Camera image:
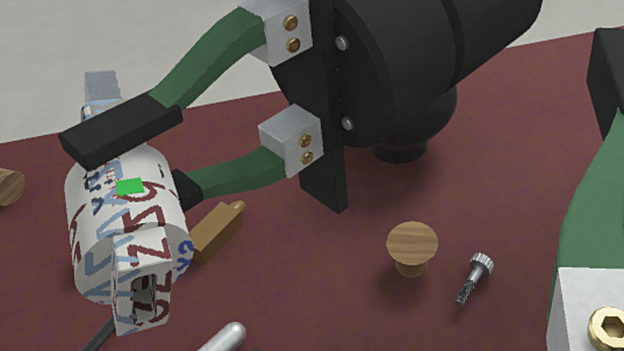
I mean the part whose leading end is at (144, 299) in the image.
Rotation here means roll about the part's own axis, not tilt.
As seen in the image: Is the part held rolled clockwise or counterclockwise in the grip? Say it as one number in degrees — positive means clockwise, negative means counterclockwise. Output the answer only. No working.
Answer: 14
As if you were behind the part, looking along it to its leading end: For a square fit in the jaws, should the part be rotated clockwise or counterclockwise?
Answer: clockwise
